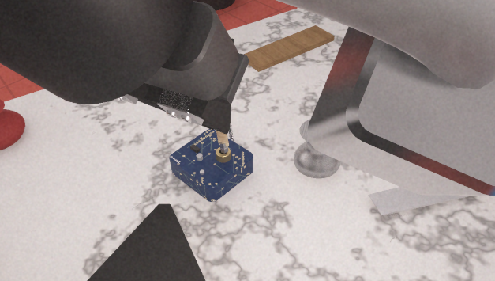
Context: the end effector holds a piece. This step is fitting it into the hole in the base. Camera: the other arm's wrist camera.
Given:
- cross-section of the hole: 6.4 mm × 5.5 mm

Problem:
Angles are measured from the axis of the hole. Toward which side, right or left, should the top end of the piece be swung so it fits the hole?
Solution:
right
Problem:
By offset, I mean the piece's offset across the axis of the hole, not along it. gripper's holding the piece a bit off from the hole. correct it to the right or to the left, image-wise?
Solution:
to the left
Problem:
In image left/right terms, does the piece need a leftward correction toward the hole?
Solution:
Yes
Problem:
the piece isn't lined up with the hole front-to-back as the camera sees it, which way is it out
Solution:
forward, toward the camera
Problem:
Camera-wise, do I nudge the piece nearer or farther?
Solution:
farther
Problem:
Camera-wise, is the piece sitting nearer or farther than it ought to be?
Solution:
nearer
